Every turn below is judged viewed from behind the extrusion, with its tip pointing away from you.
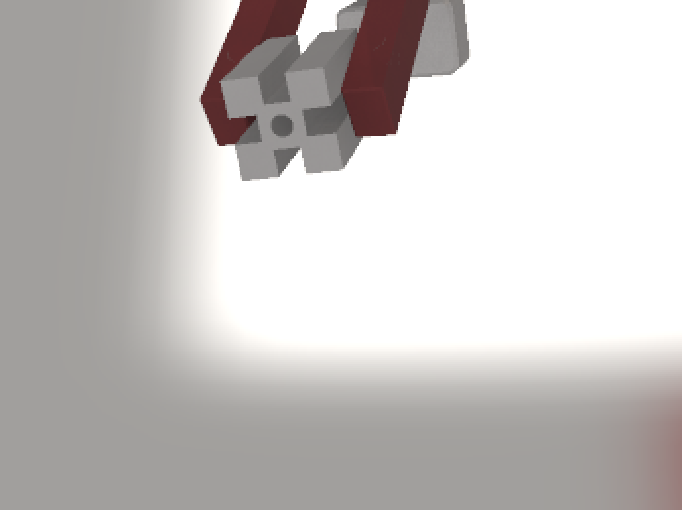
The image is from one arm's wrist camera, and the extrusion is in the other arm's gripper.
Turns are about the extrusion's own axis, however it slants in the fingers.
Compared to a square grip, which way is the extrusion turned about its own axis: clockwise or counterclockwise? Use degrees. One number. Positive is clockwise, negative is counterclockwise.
2
